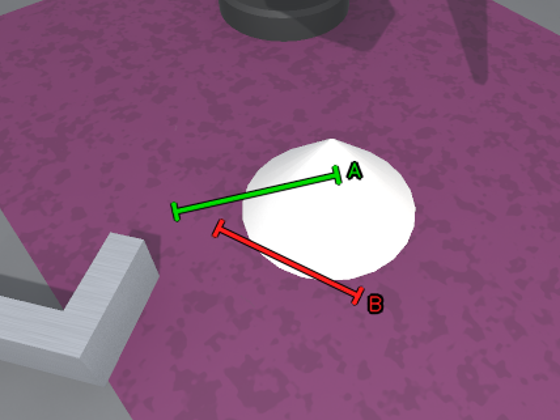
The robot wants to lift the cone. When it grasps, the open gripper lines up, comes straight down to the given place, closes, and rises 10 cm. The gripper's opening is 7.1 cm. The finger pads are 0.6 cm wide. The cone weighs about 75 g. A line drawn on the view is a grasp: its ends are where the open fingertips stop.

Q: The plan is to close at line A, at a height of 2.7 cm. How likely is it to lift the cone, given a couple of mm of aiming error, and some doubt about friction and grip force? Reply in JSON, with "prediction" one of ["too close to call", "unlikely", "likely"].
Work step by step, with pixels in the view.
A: Open fingertips: [175, 211] and [337, 174]
Way in: a finger hits the cone at [336, 145].
Answer: {"prediction": "unlikely"}
